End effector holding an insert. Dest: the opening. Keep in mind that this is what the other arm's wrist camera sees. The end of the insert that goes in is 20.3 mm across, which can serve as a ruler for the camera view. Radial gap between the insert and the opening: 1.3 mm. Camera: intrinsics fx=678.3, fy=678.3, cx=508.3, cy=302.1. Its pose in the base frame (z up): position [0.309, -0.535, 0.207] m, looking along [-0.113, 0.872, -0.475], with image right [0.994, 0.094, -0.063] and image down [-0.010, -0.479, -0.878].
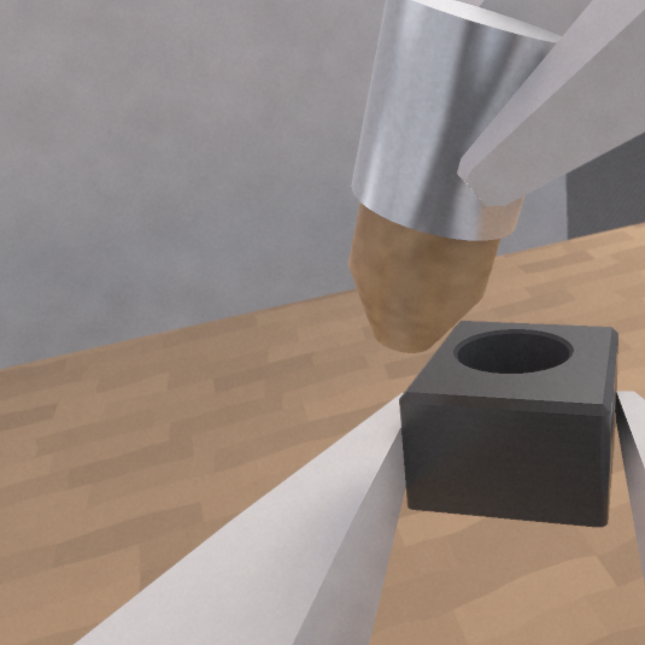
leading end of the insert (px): (403, 335)
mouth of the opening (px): (513, 349)
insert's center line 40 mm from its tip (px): (467, 73)
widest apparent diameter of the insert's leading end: 62 px
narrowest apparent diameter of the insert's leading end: 32 px
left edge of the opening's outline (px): (457, 352)
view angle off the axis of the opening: 68 deg
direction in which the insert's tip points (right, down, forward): [-0.27, 0.86, 0.43]
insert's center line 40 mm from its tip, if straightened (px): (382, 59)
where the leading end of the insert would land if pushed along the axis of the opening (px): (409, 420)
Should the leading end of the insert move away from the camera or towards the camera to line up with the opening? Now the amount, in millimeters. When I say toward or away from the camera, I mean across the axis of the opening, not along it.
away, 28.5 mm
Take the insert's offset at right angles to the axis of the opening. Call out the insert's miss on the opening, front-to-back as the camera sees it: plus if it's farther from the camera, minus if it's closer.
-28.5 mm
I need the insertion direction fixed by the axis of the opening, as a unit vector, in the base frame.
[-0.02, -0.19, -0.98]
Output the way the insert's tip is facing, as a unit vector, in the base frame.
[-0.33, -0.06, -0.94]
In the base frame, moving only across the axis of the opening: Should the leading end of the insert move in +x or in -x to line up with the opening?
+x
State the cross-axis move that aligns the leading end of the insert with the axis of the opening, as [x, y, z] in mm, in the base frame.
[13.6, 30.9, -6.3]
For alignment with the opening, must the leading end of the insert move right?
yes
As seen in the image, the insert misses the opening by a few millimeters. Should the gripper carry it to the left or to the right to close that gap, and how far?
To the right, 19.0 mm
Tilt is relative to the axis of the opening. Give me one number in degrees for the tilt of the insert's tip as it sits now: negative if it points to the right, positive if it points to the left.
+16°
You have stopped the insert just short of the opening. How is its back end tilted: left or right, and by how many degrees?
Right, 16°
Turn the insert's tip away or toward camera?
toward
